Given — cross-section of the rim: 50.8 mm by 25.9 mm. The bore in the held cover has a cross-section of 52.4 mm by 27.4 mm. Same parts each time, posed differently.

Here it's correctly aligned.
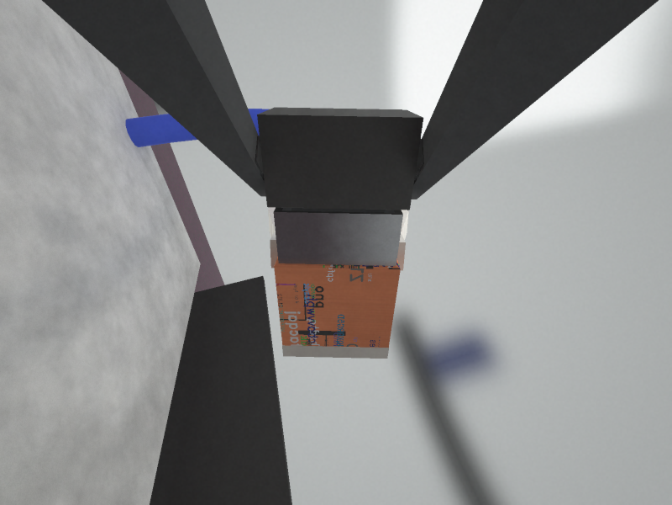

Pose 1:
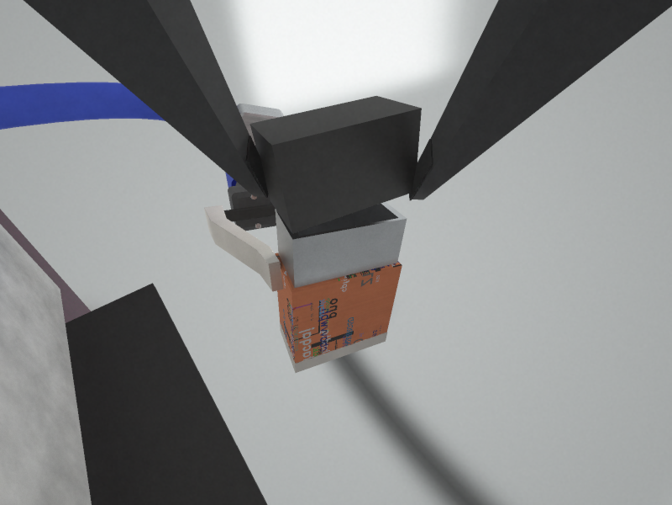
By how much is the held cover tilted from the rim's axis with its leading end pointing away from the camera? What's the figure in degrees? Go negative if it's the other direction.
+4
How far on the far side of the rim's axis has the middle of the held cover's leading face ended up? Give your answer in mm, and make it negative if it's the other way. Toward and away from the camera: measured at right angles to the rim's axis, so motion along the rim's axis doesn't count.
+2.9
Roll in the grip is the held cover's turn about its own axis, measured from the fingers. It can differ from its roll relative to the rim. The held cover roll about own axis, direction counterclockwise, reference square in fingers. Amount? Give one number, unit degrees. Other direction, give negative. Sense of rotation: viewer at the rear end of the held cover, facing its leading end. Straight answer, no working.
+27
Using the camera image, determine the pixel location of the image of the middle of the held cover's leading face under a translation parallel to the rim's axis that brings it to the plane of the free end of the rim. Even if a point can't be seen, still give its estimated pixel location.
(340, 210)

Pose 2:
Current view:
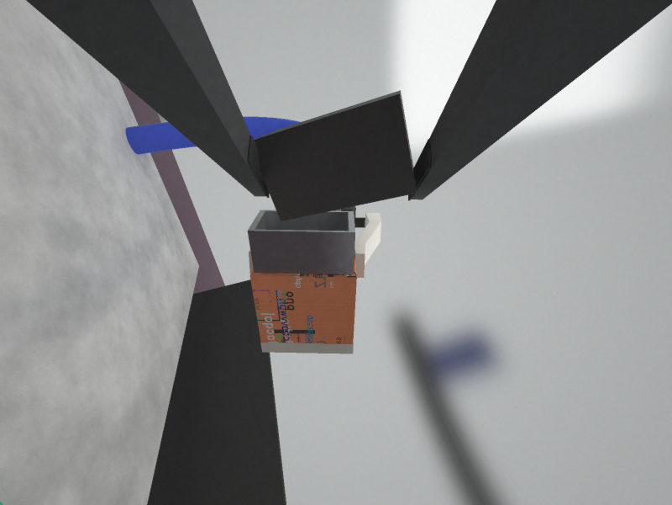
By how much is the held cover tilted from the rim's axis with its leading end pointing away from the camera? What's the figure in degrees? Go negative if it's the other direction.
-4
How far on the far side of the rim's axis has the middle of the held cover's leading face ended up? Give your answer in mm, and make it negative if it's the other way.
-18.0
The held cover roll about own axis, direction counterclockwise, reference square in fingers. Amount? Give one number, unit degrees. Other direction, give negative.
-11
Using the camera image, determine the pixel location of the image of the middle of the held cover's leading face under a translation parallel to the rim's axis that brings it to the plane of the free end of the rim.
(348, 236)
